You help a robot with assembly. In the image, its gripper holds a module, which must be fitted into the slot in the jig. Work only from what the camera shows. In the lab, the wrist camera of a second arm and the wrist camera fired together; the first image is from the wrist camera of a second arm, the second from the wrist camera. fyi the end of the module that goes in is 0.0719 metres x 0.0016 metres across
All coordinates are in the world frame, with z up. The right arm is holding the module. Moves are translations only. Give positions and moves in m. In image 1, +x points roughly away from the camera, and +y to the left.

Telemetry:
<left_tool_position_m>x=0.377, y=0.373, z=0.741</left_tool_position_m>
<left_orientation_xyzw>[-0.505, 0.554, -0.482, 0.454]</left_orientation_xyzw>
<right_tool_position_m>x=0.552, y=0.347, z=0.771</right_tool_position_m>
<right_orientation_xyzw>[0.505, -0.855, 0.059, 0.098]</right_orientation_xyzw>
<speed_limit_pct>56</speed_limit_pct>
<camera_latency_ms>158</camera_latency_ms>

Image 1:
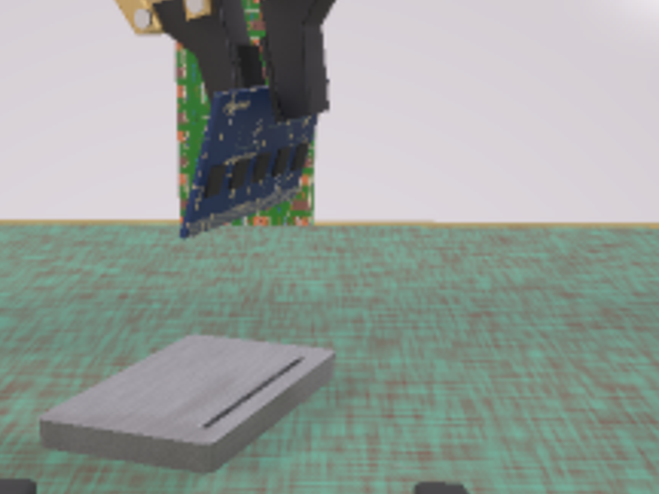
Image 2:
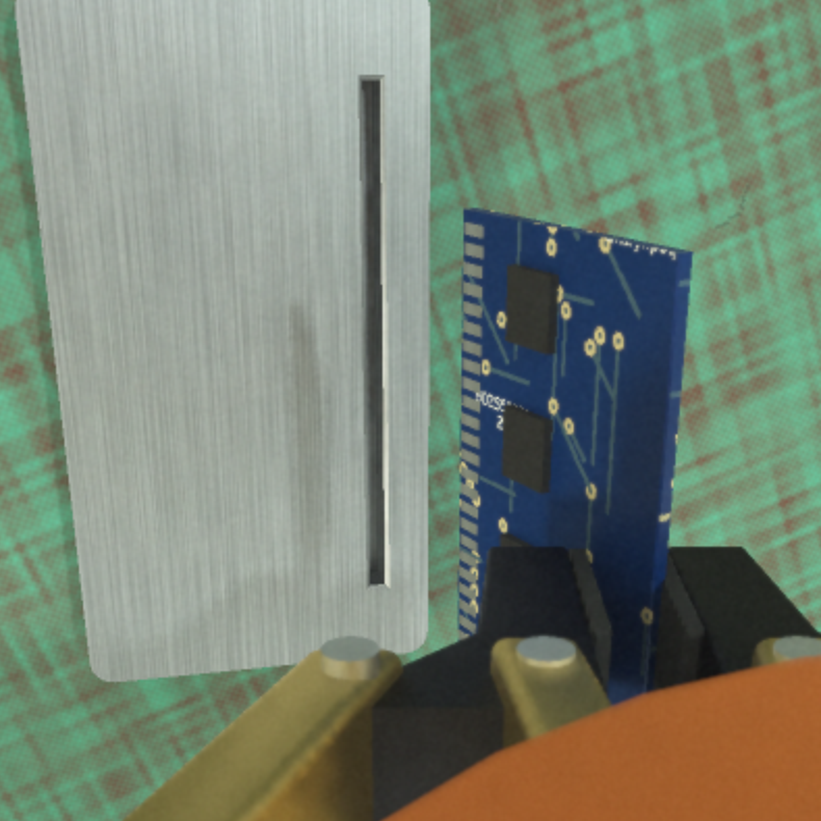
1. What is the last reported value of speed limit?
56%
